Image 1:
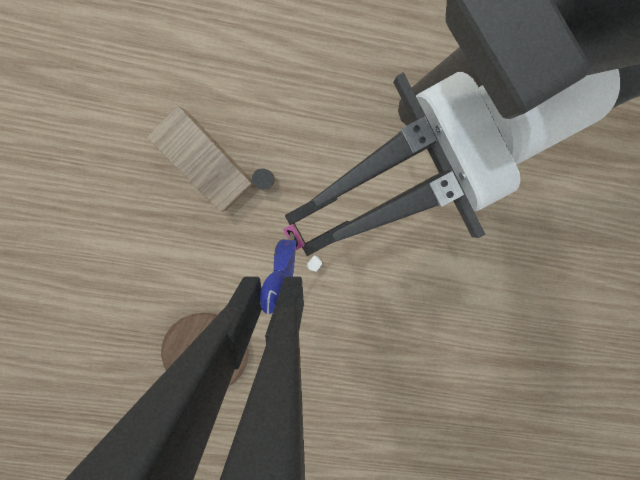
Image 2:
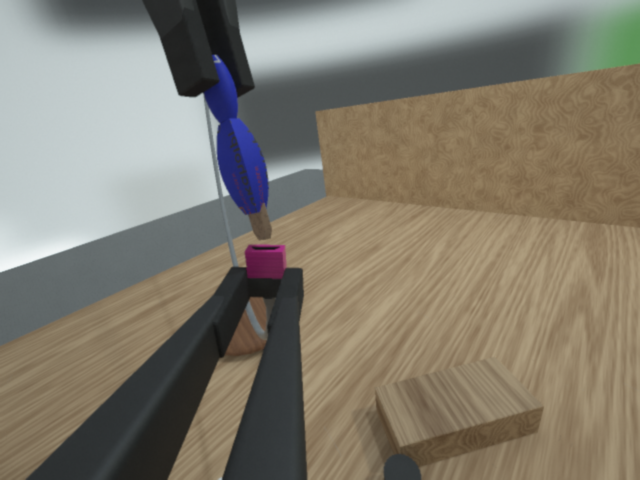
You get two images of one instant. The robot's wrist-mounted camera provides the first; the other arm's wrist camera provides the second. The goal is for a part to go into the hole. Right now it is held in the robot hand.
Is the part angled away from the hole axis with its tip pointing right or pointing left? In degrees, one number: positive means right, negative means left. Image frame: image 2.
10.7
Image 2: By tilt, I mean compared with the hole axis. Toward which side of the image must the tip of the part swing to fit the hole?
Left
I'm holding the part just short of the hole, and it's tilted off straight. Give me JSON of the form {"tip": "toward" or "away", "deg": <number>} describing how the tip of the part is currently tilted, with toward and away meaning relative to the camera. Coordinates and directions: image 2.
{"tip": "toward", "deg": 15.4}
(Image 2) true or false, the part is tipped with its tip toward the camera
true
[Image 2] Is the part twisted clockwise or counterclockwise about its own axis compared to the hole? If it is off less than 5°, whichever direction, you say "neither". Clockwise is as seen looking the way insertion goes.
Clockwise
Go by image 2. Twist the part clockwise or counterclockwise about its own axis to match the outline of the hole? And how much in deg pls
34.7° counterclockwise
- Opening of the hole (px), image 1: (293, 237)
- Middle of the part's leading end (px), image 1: (292, 238)
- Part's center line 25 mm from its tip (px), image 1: (286, 255)
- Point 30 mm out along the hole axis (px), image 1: (288, 241)
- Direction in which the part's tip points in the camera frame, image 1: [0.07, -0.38, 0.92]
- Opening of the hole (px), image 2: (265, 248)
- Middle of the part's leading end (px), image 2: (263, 239)
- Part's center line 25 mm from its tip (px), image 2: (246, 181)
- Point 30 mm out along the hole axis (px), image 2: (258, 179)
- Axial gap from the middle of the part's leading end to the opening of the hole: 4.1 mm
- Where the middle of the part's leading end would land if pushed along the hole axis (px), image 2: (264, 248)
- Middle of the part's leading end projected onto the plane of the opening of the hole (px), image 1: (293, 238)
